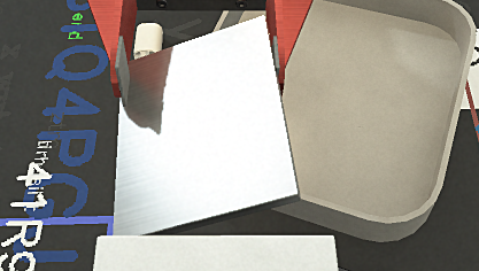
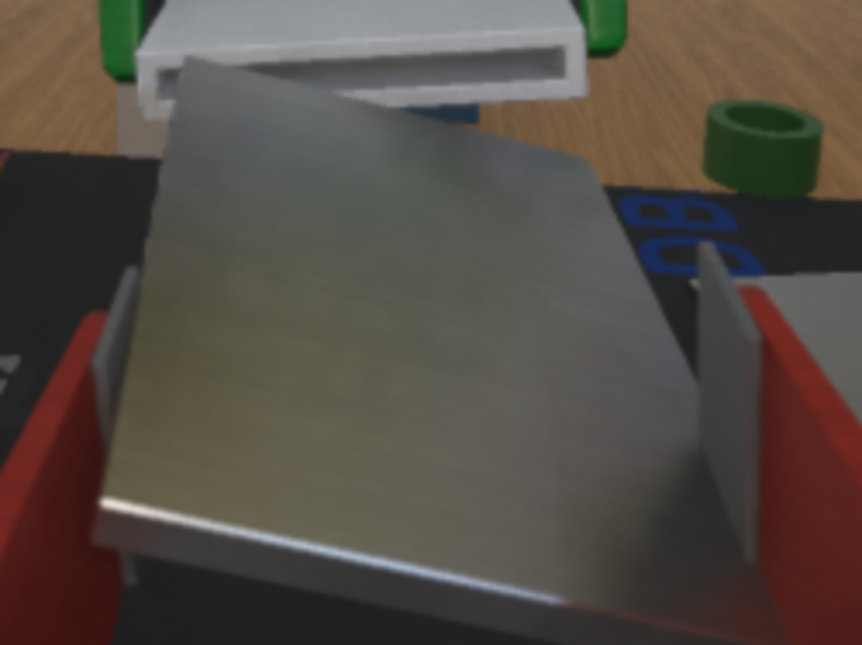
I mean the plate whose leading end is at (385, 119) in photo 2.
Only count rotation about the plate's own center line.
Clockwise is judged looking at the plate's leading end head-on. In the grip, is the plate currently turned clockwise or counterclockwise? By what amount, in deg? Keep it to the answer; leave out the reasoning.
counterclockwise, 21°
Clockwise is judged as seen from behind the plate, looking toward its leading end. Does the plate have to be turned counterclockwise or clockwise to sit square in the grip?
counterclockwise
